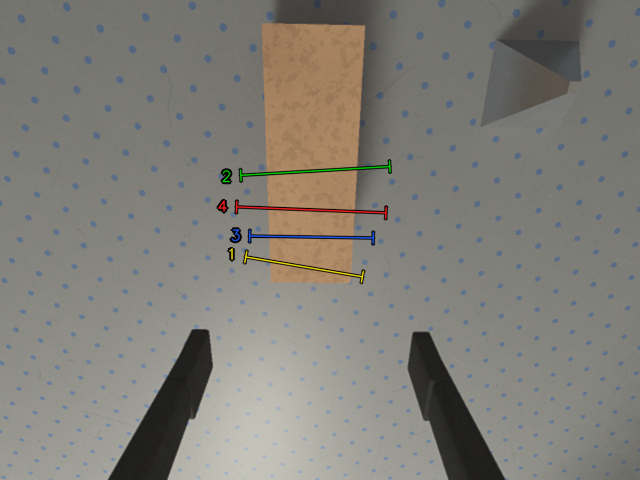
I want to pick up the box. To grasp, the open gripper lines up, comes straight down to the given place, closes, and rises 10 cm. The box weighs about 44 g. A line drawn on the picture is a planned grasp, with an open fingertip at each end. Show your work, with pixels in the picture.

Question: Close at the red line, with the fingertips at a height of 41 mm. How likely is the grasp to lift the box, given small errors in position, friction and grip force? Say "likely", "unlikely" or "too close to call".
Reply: Open fingertips: [236, 206] and [385, 212]
Way in: clear.
Between the pads: nothing. They close 2 mm short of it.
Answer: unlikely
